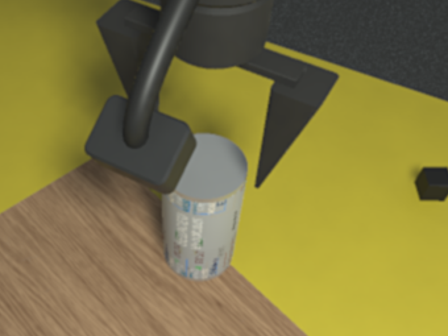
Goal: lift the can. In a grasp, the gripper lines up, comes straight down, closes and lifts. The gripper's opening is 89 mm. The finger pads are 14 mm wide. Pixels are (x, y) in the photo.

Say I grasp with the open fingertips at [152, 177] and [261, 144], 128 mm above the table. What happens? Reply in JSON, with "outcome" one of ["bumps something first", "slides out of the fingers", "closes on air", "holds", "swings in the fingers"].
{"outcome": "closes on air"}
